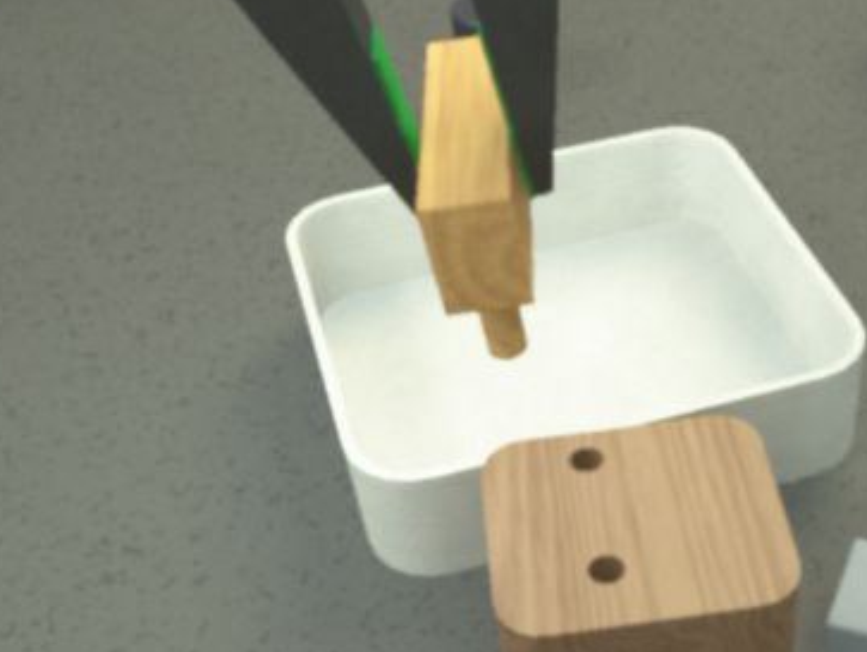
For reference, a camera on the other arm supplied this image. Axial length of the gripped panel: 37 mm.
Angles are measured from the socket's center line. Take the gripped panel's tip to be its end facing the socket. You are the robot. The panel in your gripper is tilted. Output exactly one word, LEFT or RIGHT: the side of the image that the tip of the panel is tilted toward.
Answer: RIGHT
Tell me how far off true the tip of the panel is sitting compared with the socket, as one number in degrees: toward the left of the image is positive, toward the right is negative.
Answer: -5°
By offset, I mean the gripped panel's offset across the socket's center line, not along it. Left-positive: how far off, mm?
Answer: 13 mm
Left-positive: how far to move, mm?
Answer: -13 mm
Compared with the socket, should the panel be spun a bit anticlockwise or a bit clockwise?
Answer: anticlockwise
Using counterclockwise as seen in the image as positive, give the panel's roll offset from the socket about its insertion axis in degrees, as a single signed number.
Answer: -5
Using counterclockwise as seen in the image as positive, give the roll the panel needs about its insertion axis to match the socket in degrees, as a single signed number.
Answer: 5
